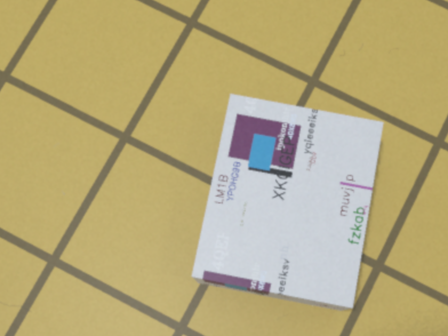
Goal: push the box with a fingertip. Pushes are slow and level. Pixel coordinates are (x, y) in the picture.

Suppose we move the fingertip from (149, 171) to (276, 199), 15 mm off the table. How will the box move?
It slides along with almost no turn.
